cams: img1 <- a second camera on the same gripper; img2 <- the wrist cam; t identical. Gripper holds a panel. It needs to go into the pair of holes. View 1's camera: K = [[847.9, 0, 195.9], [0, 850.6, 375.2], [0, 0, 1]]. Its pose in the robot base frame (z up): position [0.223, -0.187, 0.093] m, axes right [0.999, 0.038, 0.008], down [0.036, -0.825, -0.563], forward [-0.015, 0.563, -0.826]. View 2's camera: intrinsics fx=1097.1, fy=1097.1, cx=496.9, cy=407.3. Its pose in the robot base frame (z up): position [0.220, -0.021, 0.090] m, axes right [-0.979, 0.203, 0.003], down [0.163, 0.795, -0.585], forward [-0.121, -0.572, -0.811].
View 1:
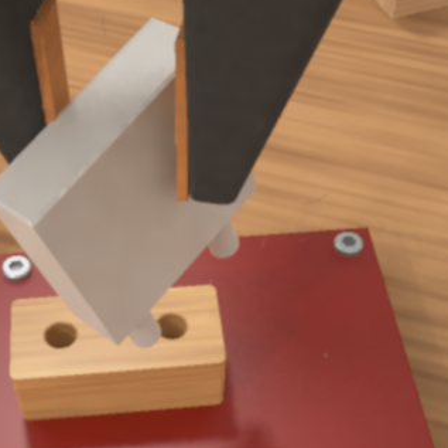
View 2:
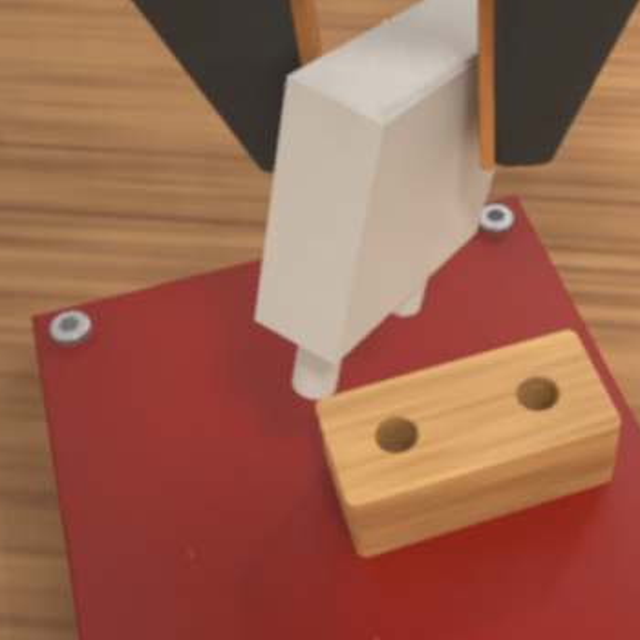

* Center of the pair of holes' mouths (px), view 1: (116, 330)
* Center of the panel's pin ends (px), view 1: (187, 291)
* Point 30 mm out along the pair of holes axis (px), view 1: (101, 199)
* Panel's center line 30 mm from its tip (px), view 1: (118, 160)
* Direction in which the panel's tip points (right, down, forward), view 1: [0.27, 0.45, 0.85]
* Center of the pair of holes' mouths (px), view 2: (467, 413)
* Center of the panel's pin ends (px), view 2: (358, 344)
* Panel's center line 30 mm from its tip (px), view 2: (409, 116)
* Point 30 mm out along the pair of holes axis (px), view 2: (462, 243)
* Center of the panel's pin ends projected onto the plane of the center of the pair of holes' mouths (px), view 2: (369, 413)
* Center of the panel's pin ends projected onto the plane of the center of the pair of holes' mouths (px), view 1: (187, 344)
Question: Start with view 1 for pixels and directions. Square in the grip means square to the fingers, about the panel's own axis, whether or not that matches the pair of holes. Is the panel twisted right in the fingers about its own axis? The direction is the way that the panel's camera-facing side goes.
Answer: No
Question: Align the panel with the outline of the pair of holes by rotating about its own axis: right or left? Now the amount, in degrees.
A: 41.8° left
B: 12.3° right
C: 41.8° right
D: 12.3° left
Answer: A
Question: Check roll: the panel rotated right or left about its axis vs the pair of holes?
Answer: Right
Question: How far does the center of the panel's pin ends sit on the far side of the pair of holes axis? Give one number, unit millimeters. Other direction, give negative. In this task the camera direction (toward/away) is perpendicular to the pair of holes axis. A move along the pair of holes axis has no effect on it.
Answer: -4
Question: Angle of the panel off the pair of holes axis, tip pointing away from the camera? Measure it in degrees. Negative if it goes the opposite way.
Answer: +5.0
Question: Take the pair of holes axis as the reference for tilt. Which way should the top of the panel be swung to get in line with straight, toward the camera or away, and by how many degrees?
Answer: Away from the camera, 5.0°
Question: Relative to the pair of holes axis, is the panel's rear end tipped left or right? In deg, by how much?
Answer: Left, 16.7°
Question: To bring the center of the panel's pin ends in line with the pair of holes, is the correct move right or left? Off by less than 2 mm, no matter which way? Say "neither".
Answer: Left
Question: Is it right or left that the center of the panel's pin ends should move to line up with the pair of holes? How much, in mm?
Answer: Left, 12 mm
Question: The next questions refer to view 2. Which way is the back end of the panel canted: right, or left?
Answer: It's canted right.
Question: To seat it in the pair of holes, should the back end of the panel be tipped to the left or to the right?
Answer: left
